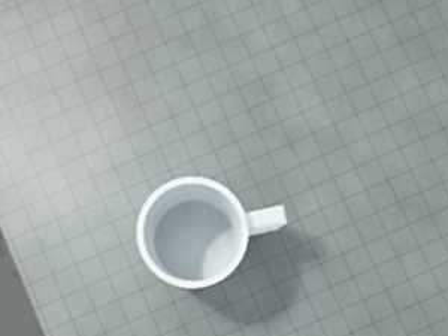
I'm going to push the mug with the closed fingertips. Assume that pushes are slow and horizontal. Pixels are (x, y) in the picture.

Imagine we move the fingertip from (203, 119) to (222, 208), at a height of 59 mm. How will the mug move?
It slides, and turns clockwise by about 20° (seen from above).
